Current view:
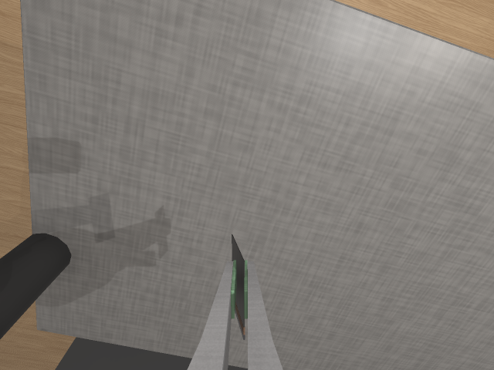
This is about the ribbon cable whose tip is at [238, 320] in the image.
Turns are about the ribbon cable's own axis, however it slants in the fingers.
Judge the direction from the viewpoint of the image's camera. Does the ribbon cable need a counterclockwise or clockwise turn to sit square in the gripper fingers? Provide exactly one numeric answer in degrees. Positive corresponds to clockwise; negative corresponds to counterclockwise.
+16

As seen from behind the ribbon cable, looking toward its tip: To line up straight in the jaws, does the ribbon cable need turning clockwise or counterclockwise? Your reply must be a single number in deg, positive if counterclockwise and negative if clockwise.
-16

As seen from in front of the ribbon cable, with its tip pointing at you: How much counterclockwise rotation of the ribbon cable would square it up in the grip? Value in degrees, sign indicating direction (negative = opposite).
+16

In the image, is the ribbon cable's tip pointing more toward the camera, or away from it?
away

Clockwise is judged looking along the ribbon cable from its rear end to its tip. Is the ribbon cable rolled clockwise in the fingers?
no
